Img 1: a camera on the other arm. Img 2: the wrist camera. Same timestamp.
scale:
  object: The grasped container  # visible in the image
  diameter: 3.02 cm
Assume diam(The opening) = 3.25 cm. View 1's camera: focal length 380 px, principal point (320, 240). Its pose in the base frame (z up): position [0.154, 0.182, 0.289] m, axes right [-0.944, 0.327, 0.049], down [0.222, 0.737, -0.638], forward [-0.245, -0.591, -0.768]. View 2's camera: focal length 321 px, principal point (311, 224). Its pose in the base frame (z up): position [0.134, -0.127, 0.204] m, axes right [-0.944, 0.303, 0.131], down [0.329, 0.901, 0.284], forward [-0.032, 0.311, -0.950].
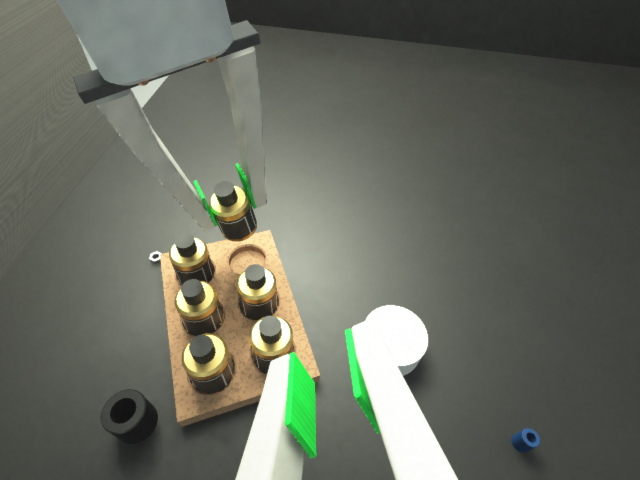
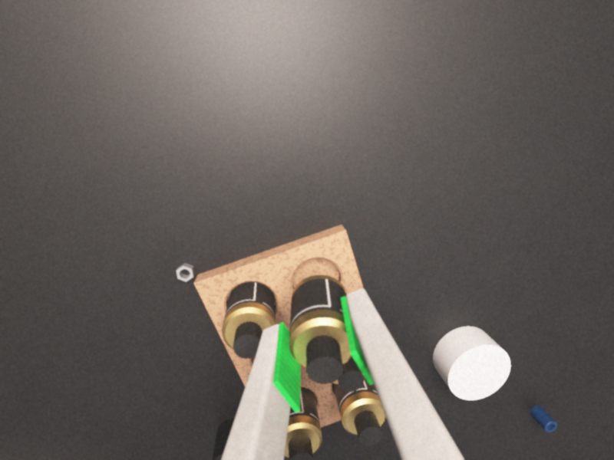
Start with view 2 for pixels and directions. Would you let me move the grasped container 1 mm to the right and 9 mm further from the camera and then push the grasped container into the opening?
Not yet. Swing the grasped container's tail end 7.7° to the right and 4.8° nearer to the camera, pivoting on its leading end. Then make that move, and guide it straight in.
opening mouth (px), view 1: (247, 259)
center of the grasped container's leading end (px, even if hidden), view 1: (239, 227)
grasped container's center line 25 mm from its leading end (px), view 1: (232, 209)
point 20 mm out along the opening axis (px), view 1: (244, 245)
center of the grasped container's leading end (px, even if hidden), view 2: (319, 296)
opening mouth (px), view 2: (317, 282)
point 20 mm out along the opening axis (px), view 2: (322, 297)
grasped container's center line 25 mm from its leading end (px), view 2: (321, 327)
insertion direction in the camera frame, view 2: [-0.13, -0.28, 0.95]
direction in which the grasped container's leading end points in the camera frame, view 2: [-0.02, -0.40, 0.92]
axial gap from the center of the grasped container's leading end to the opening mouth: 33 mm
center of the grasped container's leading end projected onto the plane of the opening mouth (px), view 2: (311, 271)
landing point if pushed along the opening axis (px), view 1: (243, 251)
